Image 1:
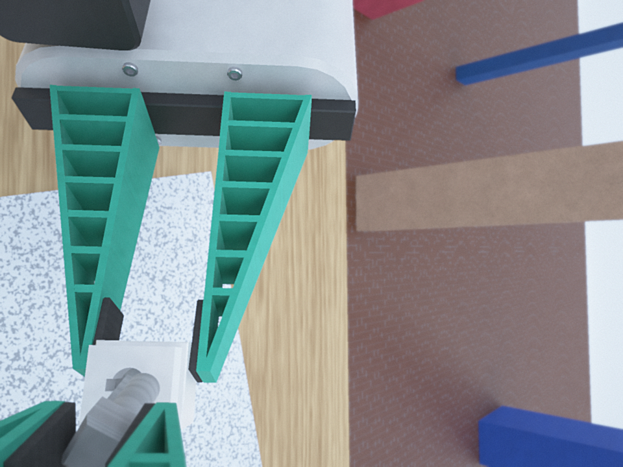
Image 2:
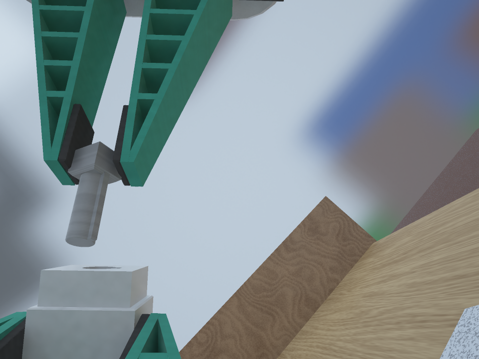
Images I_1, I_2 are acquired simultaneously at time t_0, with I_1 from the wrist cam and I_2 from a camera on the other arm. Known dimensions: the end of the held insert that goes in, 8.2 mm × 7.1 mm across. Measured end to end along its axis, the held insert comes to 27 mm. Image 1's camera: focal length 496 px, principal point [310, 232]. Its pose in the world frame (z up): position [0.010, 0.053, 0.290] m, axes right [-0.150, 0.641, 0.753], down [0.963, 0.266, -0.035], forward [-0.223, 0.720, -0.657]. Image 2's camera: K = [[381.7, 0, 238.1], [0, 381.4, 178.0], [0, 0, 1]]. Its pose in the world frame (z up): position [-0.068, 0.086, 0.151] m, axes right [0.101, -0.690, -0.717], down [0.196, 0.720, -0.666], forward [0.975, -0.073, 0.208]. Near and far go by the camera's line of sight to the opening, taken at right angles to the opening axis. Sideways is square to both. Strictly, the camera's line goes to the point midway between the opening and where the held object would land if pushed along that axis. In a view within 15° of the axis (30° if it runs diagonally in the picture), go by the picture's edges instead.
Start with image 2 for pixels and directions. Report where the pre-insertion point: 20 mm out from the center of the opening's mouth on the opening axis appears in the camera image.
[105, 187]
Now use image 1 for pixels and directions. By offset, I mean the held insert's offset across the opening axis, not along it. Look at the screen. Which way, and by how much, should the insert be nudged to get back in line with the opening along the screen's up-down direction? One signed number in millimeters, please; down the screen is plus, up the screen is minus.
-1.0 mm
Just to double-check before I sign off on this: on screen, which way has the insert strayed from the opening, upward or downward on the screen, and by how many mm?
Downward, 1.0 mm
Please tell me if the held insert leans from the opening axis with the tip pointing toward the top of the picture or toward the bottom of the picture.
up
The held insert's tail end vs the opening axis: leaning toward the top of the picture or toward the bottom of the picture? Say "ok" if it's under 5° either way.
down
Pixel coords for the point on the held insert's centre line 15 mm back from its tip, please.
[121, 420]
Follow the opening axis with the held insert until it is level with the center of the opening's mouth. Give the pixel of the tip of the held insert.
[151, 386]
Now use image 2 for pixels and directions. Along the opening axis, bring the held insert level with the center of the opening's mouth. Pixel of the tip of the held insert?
[78, 267]
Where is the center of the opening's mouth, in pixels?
[99, 267]
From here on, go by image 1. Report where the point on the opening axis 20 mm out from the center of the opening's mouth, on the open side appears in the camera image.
[96, 389]
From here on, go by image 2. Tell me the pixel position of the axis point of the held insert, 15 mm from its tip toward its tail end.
[91, 189]
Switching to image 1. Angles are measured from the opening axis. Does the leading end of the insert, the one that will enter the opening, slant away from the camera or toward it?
toward
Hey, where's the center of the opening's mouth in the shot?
[128, 385]
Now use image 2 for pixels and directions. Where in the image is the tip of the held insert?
[80, 242]
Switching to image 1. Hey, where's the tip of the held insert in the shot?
[144, 387]
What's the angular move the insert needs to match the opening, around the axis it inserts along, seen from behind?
29.4 degrees counterclockwise
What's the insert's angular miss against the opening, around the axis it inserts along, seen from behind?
29.4 degrees clockwise
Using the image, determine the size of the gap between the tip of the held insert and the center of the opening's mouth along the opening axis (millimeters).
6.0
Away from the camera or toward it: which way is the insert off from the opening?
toward
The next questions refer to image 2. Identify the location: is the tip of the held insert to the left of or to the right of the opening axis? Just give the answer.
left
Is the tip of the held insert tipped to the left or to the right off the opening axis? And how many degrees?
6.6° left
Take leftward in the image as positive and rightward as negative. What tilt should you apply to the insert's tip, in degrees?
-6.6°
